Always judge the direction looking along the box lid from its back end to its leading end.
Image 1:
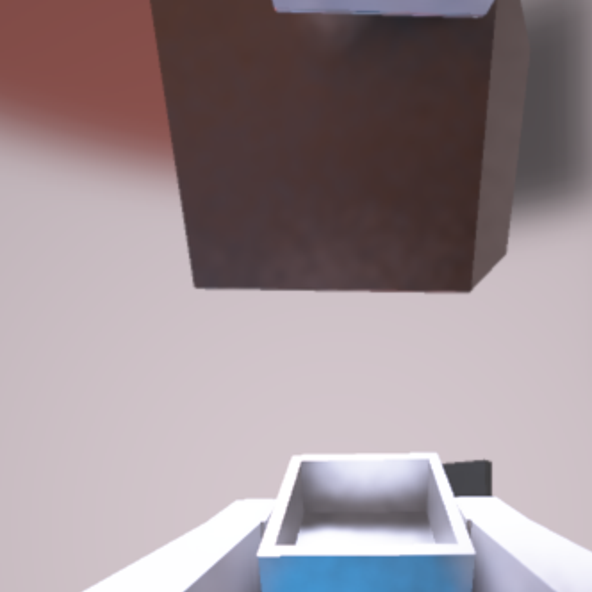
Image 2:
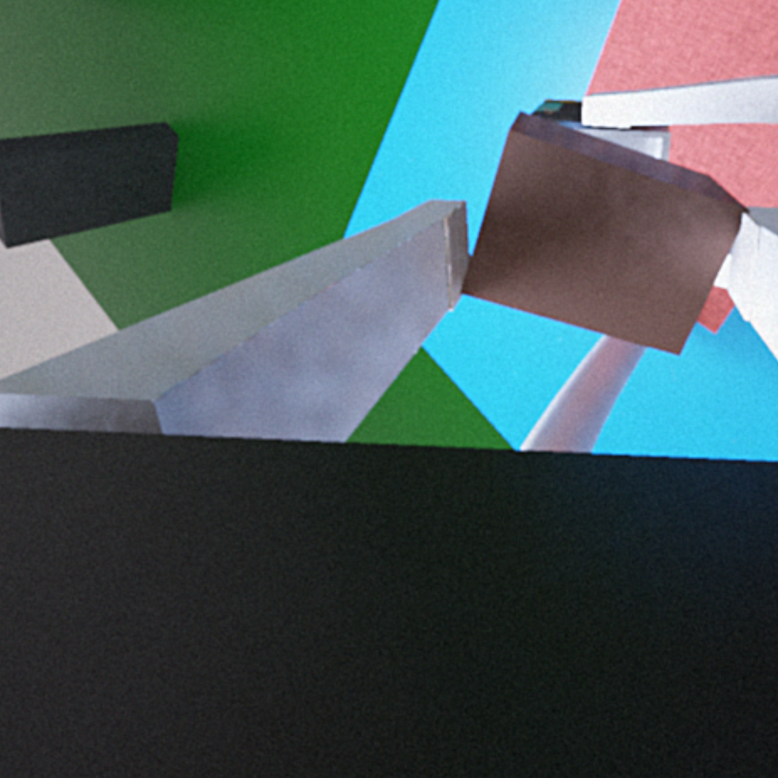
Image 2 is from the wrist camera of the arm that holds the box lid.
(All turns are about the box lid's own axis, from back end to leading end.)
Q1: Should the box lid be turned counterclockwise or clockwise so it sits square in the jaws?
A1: Counterclockwise
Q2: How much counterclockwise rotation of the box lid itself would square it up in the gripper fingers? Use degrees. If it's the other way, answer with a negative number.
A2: 18.6
